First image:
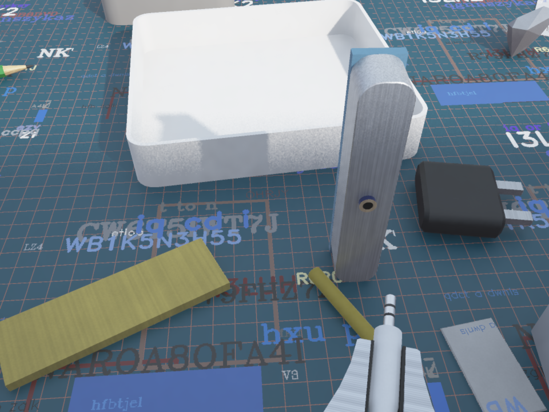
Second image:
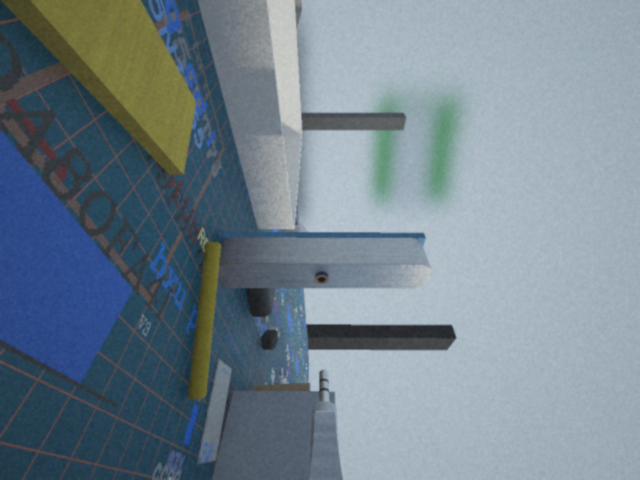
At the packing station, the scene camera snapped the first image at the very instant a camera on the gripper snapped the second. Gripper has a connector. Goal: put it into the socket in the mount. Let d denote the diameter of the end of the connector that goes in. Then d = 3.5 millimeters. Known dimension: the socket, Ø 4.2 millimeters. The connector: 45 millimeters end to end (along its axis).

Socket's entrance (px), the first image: [367, 205]
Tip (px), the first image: [390, 296]
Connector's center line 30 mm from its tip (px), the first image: [384, 379]
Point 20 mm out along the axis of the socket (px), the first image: [376, 244]
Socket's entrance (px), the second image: [321, 279]
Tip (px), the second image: [323, 371]
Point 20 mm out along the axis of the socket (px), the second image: [321, 315]
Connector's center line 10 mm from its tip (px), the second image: [324, 397]
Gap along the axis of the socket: 43.3 mm
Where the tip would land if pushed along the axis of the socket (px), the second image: [323, 280]
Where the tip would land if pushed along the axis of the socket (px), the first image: [369, 204]
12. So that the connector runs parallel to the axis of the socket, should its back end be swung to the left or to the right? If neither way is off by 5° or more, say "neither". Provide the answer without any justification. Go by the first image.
Right
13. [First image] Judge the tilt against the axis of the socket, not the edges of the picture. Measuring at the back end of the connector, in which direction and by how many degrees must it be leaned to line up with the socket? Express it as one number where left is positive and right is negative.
-13°
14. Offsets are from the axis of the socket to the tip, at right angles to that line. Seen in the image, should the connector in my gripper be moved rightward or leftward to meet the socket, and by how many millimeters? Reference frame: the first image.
Leftward, 0.8 mm
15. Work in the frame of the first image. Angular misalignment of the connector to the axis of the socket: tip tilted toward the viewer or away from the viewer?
Away
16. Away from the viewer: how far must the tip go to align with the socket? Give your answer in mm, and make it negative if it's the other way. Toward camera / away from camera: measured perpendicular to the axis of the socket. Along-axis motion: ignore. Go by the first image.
0.6
